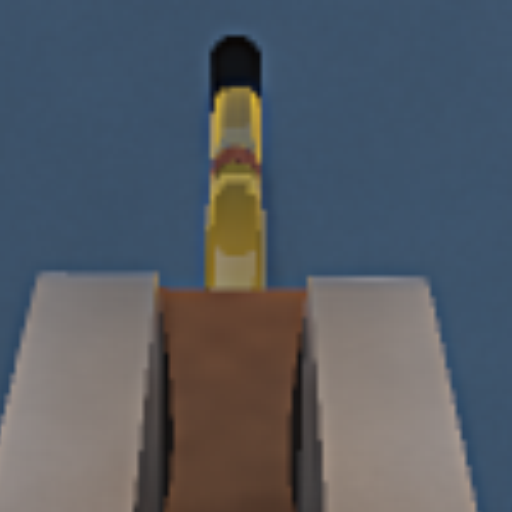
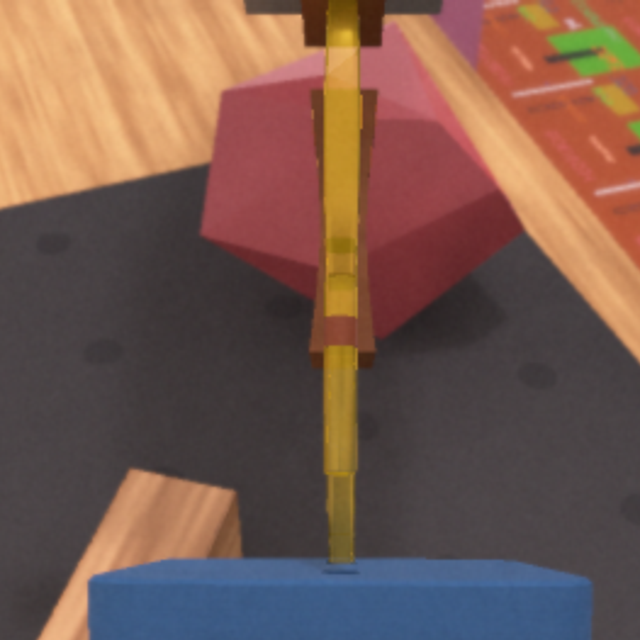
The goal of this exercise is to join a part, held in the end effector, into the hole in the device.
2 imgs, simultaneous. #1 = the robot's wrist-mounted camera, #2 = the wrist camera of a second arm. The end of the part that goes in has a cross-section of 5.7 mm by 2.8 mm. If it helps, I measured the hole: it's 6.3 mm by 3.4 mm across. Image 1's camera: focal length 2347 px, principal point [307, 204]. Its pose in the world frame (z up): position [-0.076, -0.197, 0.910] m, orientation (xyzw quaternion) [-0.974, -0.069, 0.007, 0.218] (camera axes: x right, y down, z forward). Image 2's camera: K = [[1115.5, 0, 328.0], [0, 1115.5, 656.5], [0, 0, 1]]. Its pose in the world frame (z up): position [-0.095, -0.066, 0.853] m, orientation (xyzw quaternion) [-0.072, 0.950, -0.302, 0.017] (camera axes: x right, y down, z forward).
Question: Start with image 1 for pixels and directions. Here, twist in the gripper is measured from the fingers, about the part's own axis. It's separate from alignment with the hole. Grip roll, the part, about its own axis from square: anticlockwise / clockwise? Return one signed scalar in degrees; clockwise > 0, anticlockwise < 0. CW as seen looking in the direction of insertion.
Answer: 0
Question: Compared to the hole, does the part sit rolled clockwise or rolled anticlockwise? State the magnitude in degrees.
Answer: 0°
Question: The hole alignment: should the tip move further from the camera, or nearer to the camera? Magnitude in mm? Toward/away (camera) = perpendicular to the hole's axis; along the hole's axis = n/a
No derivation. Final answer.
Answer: 0.0 mm
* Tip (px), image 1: [236, 128]
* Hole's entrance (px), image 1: [235, 82]
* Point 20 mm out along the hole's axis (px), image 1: [233, 202]
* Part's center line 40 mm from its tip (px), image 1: [231, 446]
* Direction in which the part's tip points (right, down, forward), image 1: [-0.02, -0.39, 0.92]
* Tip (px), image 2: [339, 473]
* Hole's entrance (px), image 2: [340, 572]
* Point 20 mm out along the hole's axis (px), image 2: [342, 334]
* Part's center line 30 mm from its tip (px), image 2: [342, 104]
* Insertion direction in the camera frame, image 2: [-0.01, 0.99, 0.12]
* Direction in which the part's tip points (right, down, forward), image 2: [-0.01, 0.99, 0.12]
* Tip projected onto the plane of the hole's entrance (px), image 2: [339, 572]
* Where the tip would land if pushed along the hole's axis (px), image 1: [237, 82]
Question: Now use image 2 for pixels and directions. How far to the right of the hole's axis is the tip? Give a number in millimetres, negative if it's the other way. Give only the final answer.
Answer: -0.1
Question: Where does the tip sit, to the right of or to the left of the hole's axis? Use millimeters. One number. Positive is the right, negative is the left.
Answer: -0.1
